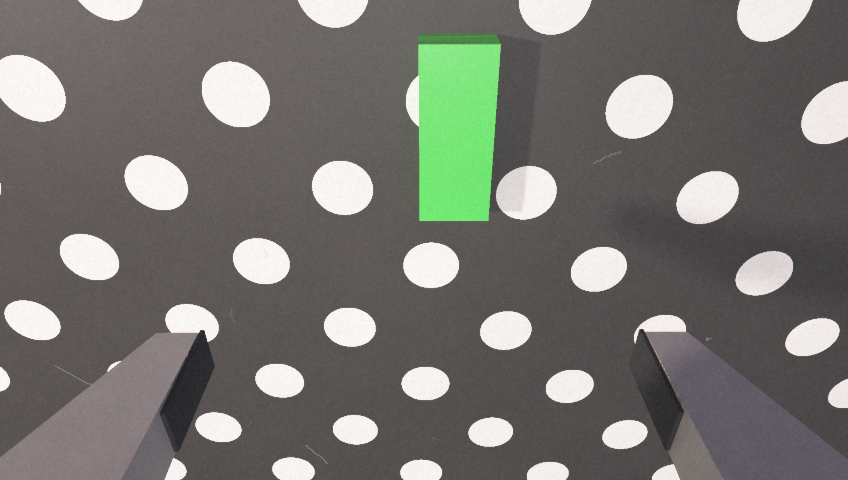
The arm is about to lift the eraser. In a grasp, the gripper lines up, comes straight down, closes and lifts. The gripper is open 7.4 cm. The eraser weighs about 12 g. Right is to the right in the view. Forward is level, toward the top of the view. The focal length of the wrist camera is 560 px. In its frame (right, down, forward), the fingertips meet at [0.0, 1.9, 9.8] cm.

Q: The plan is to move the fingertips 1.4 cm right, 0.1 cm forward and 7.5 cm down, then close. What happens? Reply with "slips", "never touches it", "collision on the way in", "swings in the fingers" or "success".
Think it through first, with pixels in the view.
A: Open fingertips: [340, 161] and [598, 161]
Their height above the table: 1.8 cm
Way in: clear.
Between the pads: nothing. They close 0.6 cm short of it.
Answer: never touches it
